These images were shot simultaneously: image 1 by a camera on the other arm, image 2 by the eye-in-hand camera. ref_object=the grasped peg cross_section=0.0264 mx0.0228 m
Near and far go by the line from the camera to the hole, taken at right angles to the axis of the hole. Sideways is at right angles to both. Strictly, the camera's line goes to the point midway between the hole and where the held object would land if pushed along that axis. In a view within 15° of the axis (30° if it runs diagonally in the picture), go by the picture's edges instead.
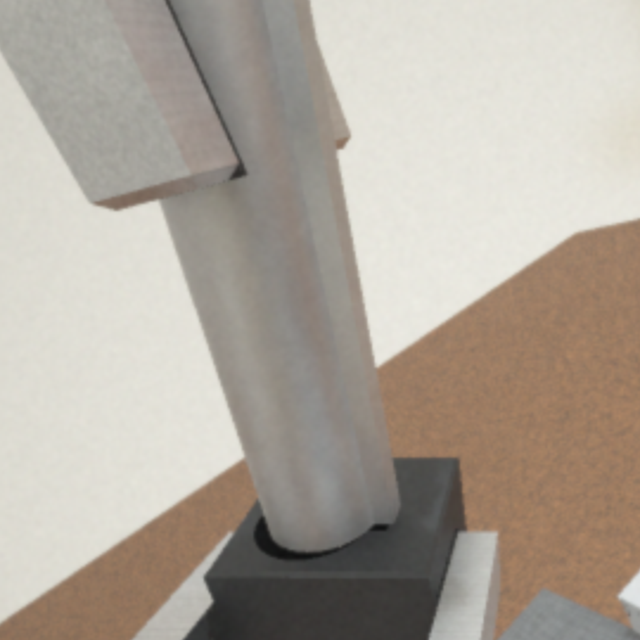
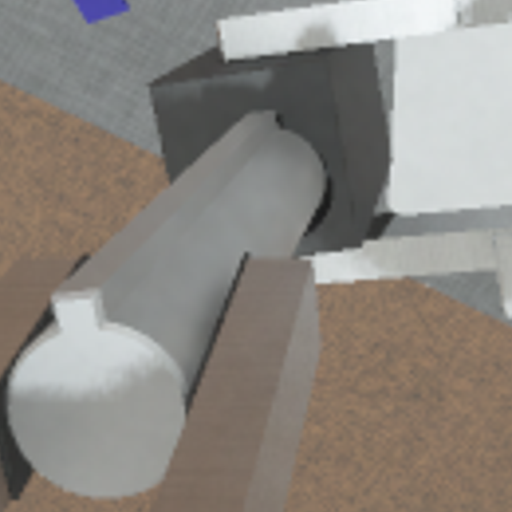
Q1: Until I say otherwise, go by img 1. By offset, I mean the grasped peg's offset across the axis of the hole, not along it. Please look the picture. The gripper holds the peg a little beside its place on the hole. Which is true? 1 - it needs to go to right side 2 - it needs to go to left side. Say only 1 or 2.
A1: 2
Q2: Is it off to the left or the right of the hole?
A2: right
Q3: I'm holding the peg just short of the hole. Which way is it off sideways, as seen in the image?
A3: Right.
